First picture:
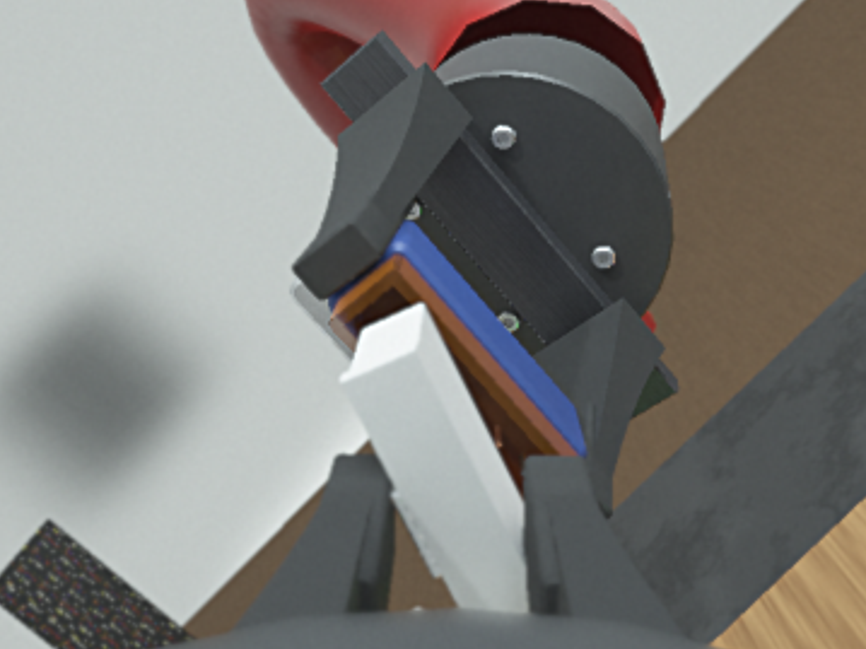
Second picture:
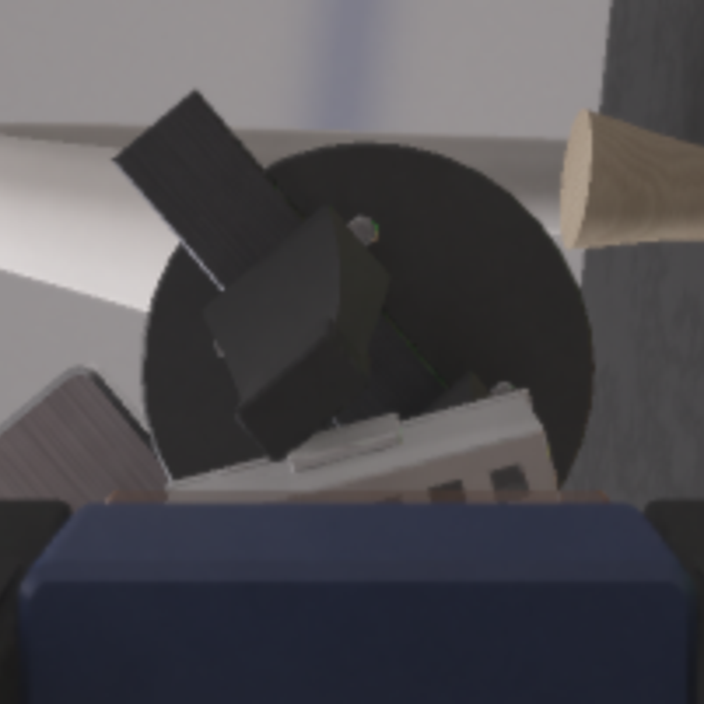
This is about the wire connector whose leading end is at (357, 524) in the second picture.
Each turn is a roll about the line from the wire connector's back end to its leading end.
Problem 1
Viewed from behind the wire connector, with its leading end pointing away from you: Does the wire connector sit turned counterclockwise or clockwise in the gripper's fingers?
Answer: counterclockwise
